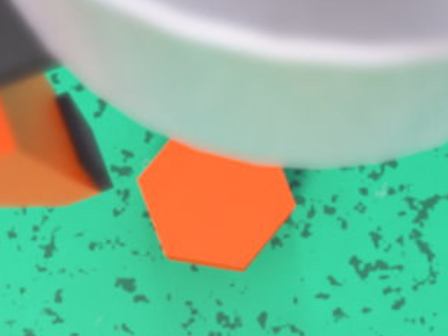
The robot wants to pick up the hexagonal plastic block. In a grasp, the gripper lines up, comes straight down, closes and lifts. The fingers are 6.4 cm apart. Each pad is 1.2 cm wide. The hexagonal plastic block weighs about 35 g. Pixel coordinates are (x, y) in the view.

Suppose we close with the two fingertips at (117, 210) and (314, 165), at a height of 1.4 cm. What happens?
It's held firmly, and lifts cleanly.
